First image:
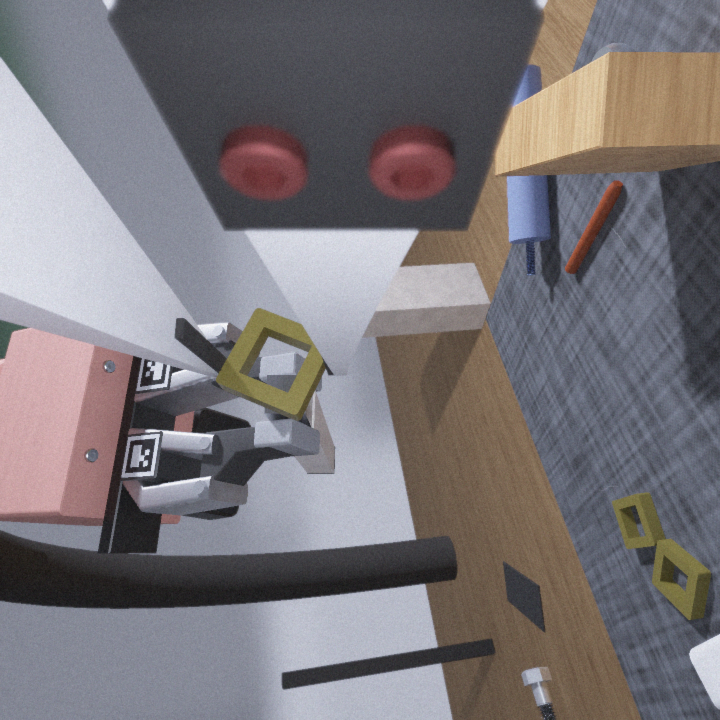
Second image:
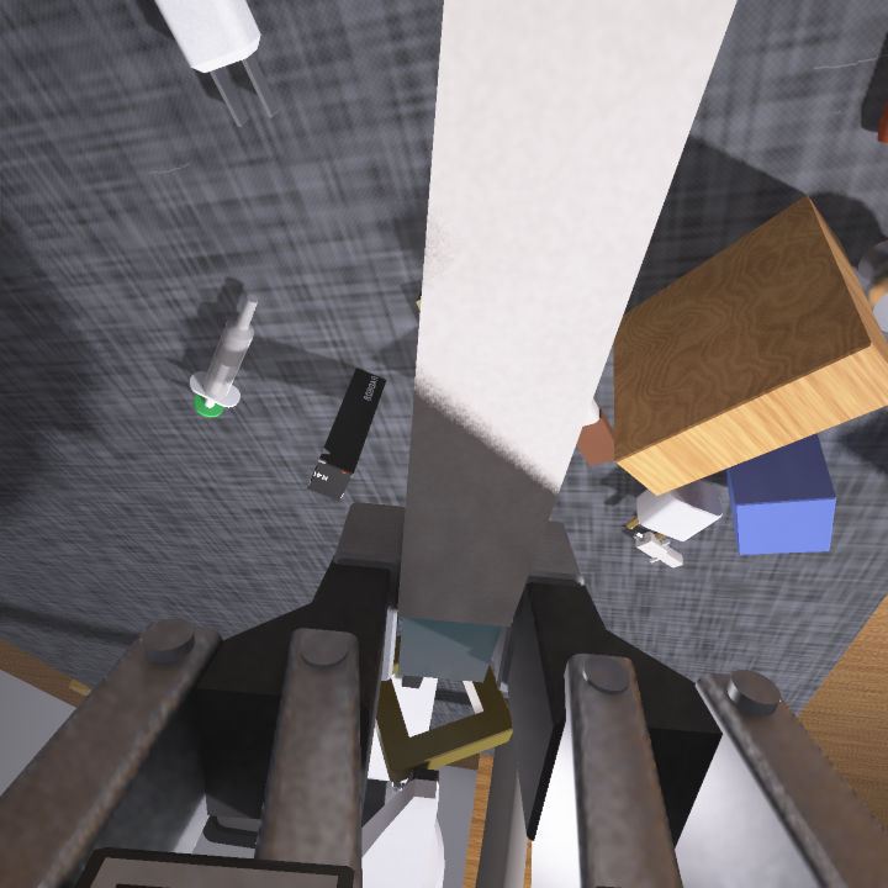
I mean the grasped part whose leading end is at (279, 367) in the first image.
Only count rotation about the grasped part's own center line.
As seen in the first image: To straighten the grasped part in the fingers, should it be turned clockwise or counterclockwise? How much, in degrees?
counterclockwise, 23°
